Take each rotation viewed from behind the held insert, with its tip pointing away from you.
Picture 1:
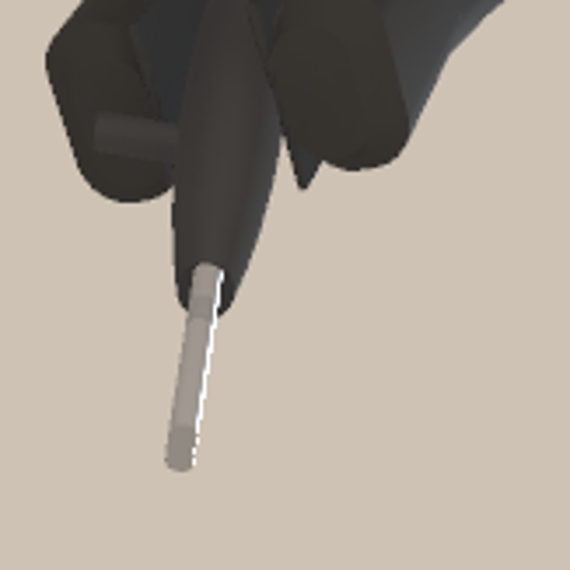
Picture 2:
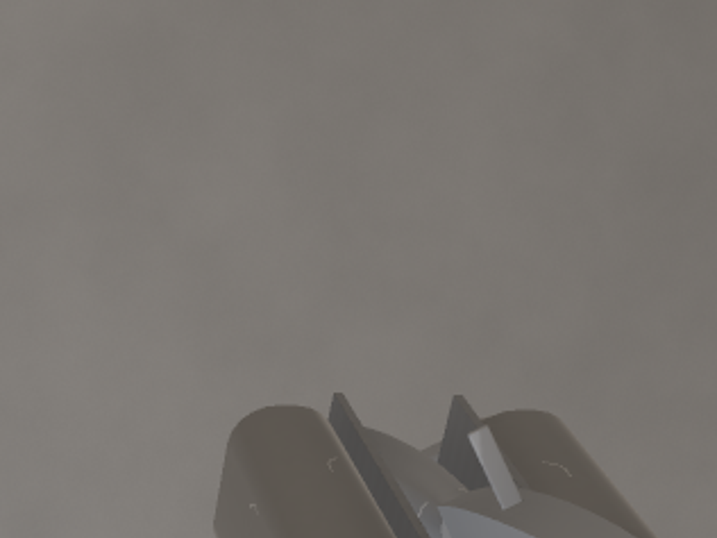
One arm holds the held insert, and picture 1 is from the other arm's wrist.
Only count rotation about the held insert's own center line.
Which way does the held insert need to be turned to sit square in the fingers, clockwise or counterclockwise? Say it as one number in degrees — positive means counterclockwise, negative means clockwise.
-26
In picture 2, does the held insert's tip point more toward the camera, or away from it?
away
